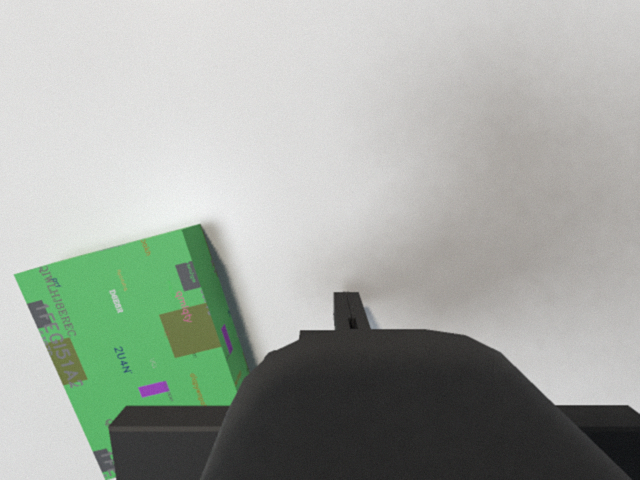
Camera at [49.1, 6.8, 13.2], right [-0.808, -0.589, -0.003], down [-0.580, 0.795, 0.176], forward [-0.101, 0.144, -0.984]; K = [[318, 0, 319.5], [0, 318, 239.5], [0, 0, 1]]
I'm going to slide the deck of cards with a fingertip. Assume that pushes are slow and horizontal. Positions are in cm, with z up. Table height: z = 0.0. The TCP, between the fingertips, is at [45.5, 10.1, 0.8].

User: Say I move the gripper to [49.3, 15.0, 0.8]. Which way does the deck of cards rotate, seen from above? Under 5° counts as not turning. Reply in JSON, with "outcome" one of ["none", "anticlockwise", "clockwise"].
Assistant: {"outcome": "none"}

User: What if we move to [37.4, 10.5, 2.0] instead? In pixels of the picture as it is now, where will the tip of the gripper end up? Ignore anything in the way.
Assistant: [502, 435]

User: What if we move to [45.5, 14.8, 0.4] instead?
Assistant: [281, 381]

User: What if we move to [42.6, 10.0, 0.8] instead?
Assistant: [400, 340]
